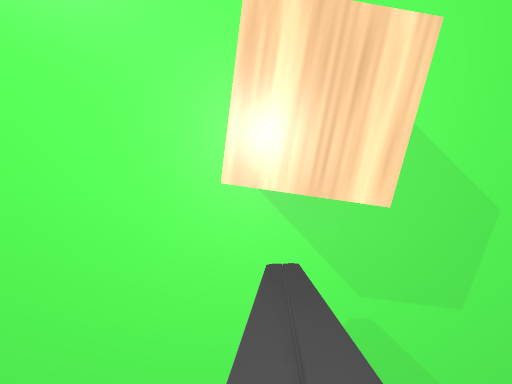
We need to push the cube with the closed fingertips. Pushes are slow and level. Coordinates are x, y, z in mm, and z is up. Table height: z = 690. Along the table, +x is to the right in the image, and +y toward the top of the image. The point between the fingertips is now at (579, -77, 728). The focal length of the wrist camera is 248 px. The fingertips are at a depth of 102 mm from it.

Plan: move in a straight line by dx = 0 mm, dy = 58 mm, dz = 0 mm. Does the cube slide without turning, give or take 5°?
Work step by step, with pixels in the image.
The push goes from (282, 270) to (285, 125).
In the image, it goes mostly up.
The center of mass is at (305, 113). Projected to the push's height, it's at (311, 111).
The push's line passes left of the center of mass.
Pushing up, left of the center of mass, turns it clockwise.
Answer: No.
